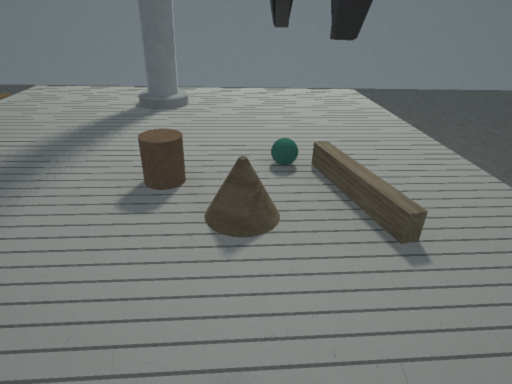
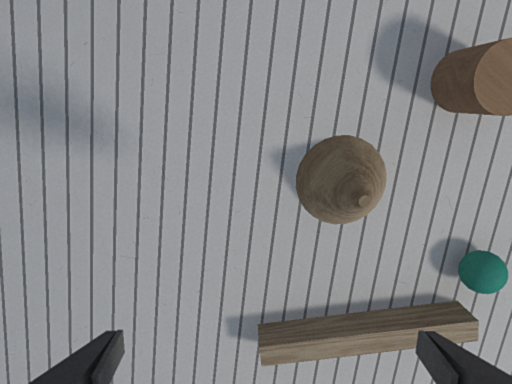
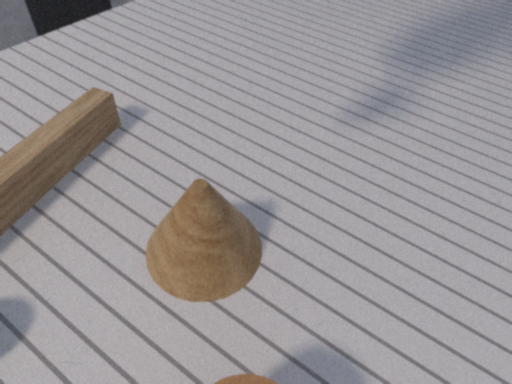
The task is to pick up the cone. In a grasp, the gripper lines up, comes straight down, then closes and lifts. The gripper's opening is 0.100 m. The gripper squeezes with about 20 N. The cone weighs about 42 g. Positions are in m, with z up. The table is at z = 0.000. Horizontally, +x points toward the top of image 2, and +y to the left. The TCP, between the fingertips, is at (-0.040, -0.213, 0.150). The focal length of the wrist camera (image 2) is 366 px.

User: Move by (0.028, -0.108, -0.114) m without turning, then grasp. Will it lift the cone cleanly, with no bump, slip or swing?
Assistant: No.
